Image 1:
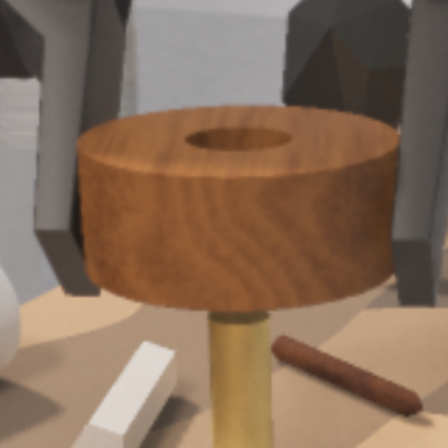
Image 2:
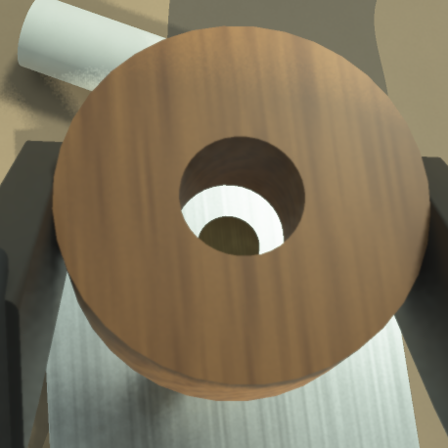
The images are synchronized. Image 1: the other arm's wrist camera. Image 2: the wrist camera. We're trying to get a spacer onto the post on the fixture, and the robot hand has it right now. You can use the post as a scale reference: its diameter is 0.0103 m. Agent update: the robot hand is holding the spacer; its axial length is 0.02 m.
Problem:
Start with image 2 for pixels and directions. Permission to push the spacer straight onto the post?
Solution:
Yes. It's lined up and straight, so slide it straight on.
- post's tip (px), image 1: (238, 315)
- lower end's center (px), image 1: (242, 266)
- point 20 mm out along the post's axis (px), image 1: (235, 189)
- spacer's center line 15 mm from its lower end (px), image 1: (239, 170)
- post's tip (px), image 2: (228, 245)
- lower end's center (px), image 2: (228, 237)
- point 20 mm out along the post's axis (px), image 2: (240, 206)
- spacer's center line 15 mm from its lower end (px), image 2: (238, 206)
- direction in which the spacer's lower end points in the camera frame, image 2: [-0.03, 0.27, 0.96]
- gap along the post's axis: 7.8 mm
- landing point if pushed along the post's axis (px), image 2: (224, 250)
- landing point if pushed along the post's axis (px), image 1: (243, 313)
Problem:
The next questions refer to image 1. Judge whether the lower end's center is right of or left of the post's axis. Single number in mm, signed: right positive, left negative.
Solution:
0.8
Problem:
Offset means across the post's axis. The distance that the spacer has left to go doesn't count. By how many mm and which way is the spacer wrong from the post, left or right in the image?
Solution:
0.8 mm right
